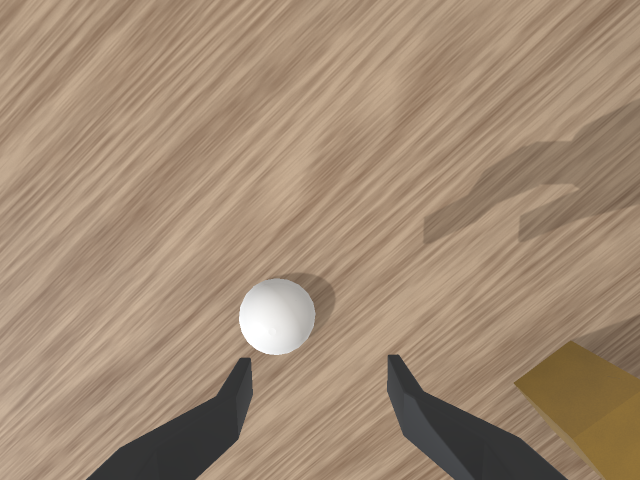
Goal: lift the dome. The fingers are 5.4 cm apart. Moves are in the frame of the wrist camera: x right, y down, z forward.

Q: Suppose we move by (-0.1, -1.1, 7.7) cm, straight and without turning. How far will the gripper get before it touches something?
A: About 5.8 cm
